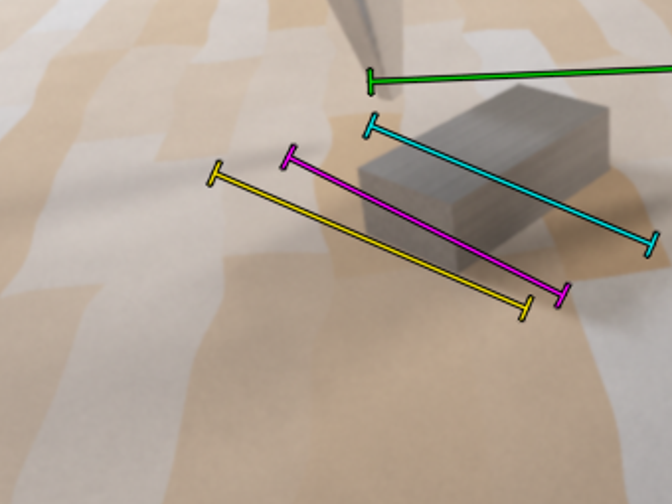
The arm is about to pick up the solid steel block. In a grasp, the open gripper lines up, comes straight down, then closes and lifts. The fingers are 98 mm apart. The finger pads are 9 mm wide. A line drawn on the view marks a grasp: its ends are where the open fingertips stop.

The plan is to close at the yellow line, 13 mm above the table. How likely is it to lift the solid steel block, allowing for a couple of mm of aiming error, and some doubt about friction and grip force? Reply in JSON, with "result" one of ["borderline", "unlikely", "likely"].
{"result": "unlikely"}
